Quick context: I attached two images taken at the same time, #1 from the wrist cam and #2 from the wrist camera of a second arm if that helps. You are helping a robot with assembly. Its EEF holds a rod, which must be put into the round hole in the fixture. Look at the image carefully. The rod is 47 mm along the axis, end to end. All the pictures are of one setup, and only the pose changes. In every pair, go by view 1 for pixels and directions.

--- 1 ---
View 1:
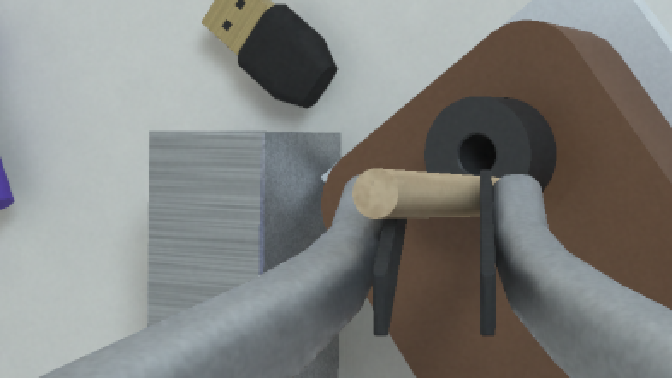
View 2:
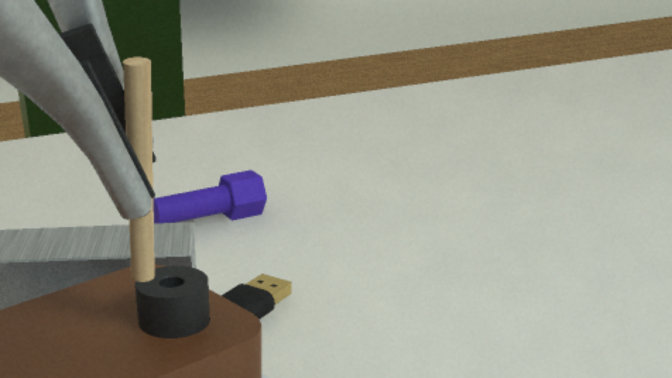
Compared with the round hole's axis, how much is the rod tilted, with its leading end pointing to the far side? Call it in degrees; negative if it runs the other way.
6
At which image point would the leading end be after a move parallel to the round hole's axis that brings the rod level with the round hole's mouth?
x=524, y=195
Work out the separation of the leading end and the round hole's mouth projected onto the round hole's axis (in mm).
5 mm

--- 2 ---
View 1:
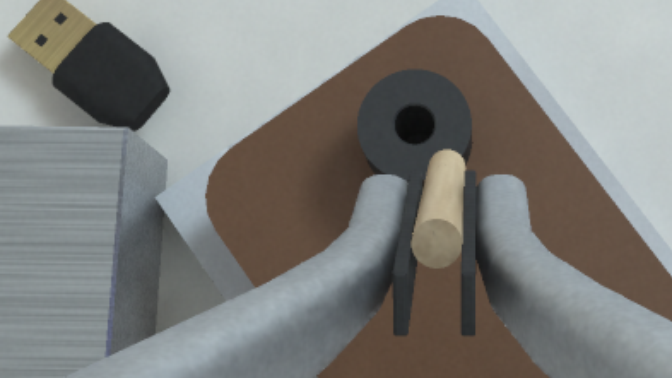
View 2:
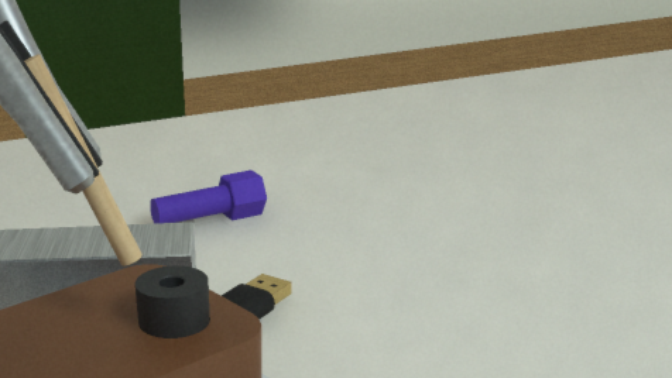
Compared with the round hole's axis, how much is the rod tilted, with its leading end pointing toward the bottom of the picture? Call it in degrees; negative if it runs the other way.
-21
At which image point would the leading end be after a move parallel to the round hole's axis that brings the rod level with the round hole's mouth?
x=448, y=178
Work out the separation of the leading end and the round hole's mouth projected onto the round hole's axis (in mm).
8 mm
